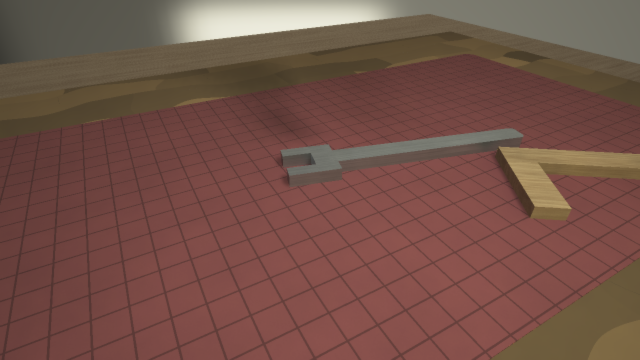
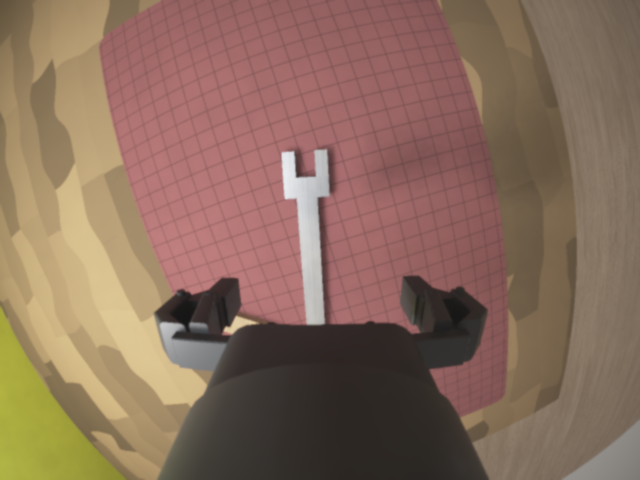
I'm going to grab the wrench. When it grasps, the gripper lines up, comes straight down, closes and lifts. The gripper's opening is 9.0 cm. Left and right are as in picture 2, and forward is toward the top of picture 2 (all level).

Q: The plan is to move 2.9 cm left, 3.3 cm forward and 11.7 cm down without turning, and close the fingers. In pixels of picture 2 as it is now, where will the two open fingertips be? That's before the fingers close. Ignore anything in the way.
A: (240, 204) and (338, 202)

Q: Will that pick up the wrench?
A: No.
